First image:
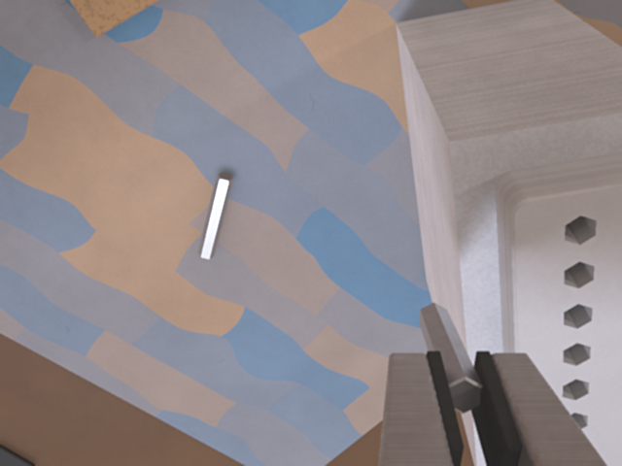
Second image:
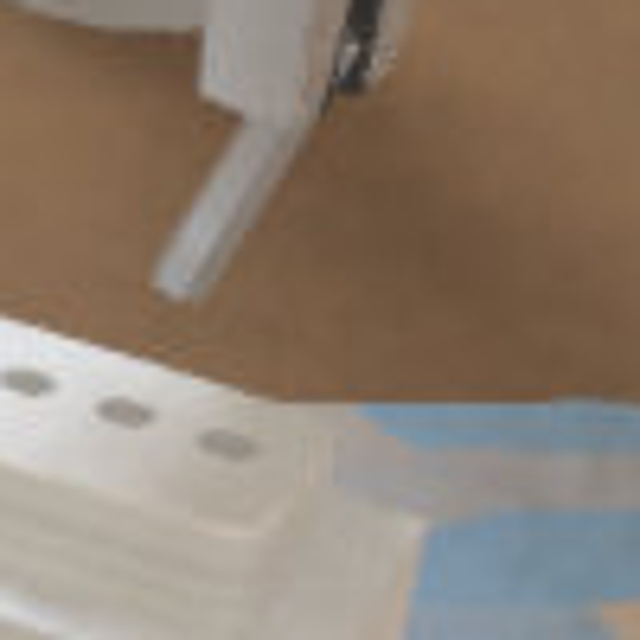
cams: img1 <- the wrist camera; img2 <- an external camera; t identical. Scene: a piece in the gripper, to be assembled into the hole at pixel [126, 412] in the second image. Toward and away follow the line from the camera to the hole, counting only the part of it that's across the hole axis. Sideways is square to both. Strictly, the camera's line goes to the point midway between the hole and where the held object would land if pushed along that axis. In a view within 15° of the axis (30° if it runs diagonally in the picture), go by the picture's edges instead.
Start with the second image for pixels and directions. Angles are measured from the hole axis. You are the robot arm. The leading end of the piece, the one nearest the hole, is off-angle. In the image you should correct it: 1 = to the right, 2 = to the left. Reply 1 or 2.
1

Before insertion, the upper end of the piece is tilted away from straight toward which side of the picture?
Right

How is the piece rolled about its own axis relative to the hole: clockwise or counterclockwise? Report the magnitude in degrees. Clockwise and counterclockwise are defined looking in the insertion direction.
clockwise, 11°

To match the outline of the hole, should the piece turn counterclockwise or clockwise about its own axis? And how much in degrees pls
counterclockwise, 11°

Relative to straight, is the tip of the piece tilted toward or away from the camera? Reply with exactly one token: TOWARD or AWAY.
AWAY

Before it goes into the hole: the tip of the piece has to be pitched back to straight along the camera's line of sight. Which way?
Toward the lens

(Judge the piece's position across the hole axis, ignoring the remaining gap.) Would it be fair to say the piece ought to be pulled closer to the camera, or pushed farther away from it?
pulled

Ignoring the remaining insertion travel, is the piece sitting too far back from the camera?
Yes.
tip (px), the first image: (433, 316)
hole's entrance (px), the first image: (579, 275)
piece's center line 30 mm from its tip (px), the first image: (457, 377)
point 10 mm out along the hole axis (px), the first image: (597, 304)
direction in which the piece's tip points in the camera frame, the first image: [0.04, -0.23, 0.97]
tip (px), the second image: (176, 287)
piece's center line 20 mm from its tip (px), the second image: (261, 148)
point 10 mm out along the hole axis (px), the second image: (142, 328)
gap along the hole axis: 1 mm
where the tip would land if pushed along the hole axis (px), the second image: (175, 295)
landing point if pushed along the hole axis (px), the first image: (432, 313)
